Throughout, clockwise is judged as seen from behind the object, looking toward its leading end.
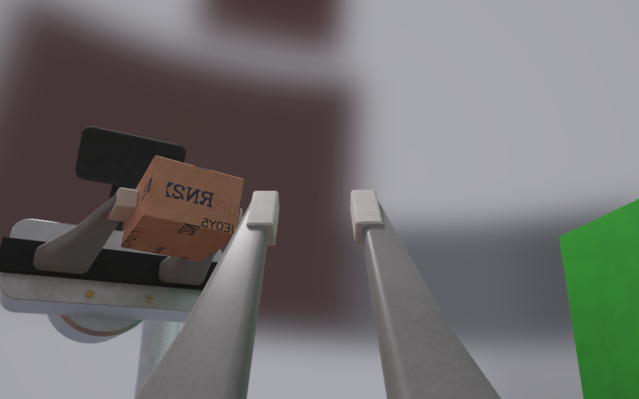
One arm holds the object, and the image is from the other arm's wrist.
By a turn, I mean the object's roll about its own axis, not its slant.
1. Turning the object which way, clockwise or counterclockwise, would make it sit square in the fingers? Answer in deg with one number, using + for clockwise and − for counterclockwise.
4.3
